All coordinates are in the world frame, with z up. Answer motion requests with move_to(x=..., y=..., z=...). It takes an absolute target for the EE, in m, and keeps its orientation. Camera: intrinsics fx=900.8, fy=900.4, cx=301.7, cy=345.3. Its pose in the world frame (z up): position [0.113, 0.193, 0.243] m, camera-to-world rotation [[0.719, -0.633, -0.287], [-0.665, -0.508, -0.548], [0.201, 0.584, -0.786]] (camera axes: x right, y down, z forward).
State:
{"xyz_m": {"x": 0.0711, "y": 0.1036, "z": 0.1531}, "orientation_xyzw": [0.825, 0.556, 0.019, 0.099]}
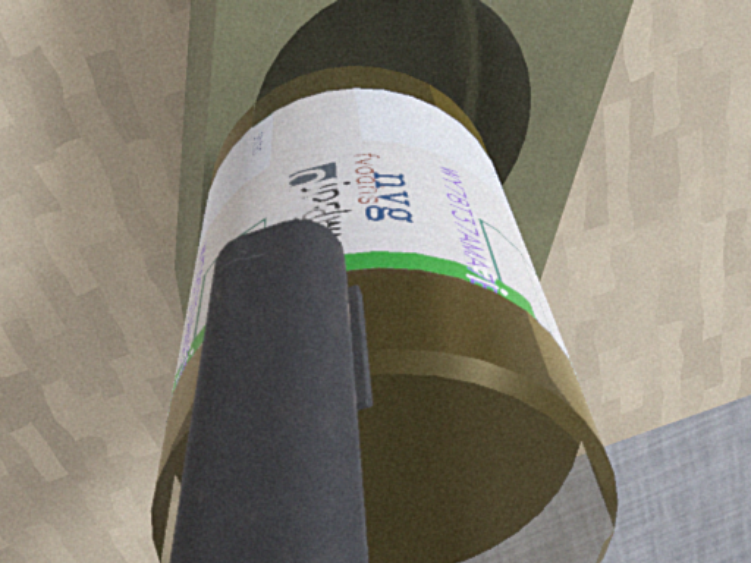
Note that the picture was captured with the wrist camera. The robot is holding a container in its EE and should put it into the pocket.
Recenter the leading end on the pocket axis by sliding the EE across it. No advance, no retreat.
move_to(x=0.0871, y=0.0978, z=0.1531)
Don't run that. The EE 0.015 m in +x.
move_to(x=0.0861, y=0.1036, z=0.1531)
